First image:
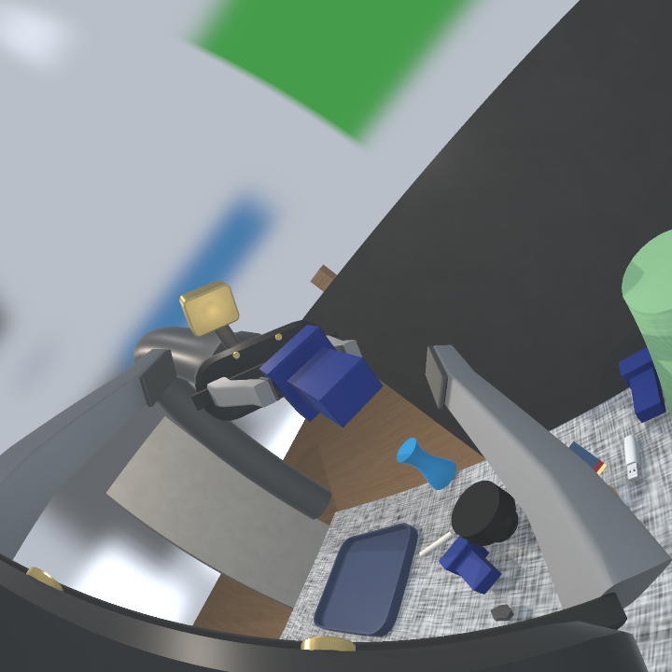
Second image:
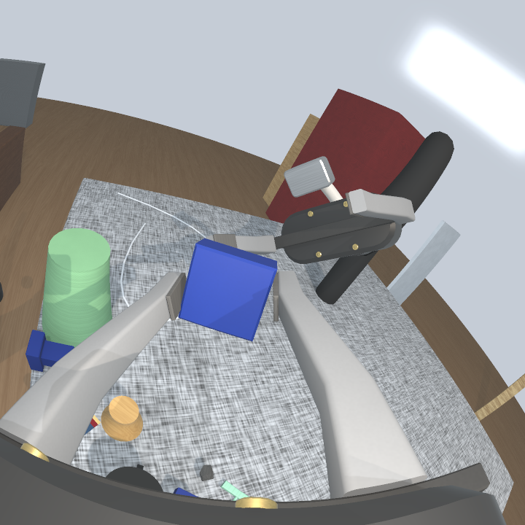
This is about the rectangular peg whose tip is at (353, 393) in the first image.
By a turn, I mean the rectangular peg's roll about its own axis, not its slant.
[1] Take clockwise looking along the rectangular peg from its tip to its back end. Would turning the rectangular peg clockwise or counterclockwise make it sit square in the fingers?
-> clockwise
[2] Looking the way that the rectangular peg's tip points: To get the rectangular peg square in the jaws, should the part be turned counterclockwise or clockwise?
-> counterclockwise
